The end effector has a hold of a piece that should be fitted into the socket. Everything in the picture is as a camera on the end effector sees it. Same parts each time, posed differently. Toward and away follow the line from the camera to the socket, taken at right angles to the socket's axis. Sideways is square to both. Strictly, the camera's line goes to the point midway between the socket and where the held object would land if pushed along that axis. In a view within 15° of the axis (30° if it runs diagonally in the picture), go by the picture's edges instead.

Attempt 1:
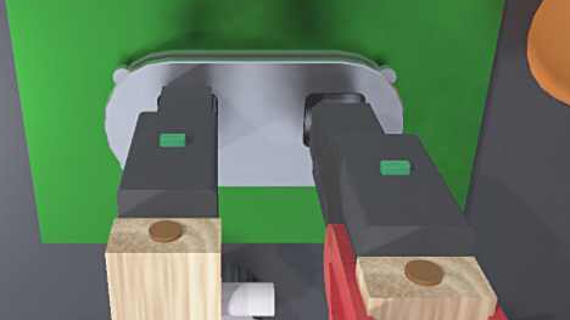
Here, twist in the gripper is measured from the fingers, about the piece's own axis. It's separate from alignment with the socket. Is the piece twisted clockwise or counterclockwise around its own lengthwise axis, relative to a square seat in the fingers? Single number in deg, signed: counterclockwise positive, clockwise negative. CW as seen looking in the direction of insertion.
0

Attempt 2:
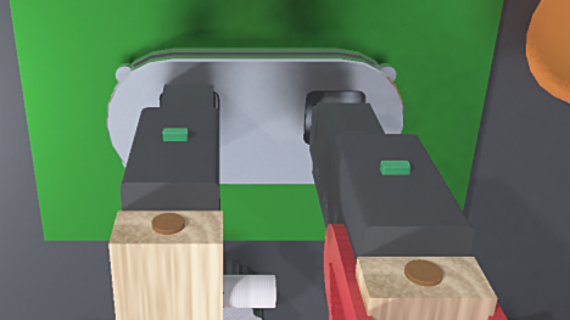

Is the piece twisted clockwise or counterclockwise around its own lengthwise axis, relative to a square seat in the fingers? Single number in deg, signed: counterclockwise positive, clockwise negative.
0

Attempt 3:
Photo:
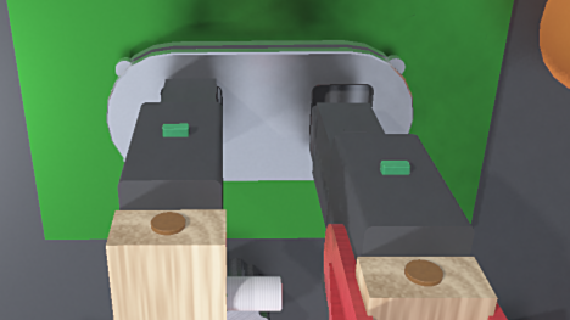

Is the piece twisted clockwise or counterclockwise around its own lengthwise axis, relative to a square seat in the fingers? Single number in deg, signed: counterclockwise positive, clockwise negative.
0
